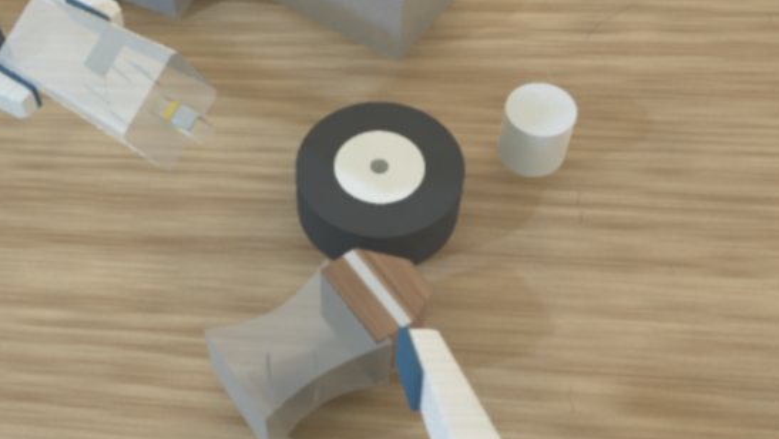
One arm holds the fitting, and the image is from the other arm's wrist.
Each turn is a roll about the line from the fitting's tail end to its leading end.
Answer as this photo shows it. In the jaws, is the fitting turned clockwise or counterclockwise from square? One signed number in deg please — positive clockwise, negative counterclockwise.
-24

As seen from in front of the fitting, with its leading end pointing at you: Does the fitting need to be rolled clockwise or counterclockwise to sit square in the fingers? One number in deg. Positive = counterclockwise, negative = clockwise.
-24

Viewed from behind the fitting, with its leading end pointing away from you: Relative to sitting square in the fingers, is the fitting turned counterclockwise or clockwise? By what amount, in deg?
24° clockwise

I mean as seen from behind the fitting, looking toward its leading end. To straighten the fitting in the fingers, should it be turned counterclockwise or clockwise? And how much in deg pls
24° counterclockwise
